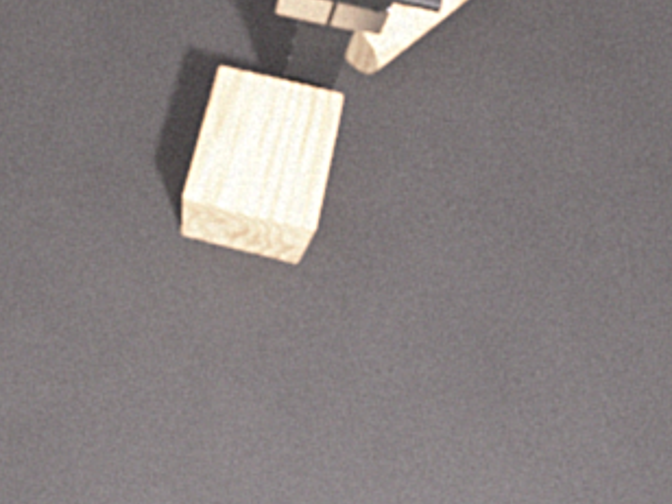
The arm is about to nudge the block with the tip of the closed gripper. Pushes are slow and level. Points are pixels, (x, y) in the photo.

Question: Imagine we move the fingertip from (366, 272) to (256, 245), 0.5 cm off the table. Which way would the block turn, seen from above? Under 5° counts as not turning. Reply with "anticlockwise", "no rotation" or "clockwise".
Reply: clockwise
